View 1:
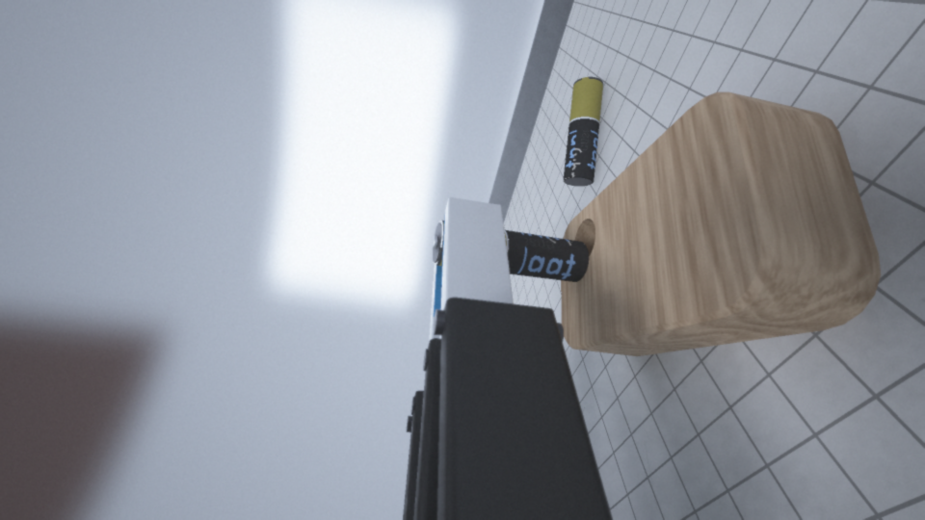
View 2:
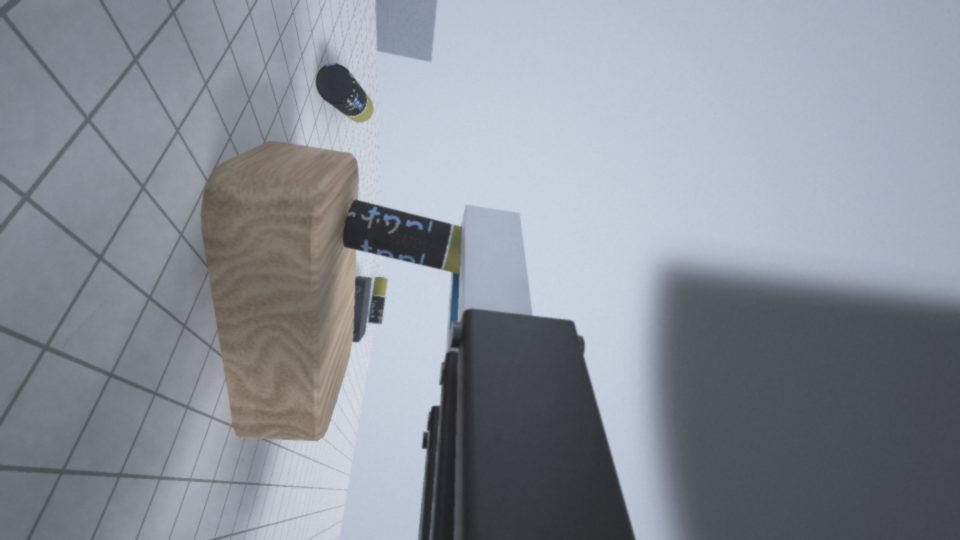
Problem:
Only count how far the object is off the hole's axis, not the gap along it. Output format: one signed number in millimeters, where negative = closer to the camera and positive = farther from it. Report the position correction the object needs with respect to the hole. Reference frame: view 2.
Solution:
7.6
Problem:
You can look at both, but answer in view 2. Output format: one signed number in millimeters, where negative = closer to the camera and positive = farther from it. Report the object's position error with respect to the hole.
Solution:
-7.6
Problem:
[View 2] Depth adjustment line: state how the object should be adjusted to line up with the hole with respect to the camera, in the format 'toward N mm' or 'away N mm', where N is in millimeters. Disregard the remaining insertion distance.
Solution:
away 7.6 mm
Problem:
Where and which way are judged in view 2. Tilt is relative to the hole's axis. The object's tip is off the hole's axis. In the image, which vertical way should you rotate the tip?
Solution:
Down
